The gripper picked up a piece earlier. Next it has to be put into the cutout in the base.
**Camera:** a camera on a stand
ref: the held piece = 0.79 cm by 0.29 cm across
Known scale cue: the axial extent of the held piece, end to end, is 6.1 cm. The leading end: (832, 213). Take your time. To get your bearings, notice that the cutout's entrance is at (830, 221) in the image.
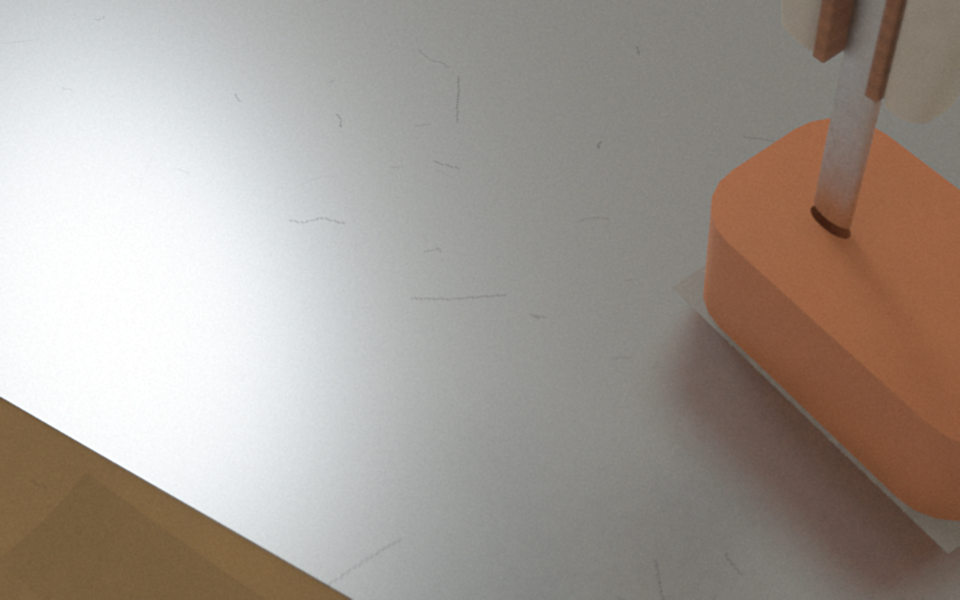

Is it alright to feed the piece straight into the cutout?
Yes. It's lined up and straight, so push it straight in.
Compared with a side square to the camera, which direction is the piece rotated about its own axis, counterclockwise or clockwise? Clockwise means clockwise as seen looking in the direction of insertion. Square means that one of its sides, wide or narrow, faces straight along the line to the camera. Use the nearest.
Clockwise
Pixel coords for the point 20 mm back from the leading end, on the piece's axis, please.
(850, 130)
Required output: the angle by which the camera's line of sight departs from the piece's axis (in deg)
39.0
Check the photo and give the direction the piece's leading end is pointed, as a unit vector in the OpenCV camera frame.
[0.10, 0.56, 0.82]
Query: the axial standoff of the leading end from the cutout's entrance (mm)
2
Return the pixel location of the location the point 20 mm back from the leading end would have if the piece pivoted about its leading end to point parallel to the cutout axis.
(850, 130)
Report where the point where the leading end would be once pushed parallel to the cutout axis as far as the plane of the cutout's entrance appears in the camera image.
(830, 221)
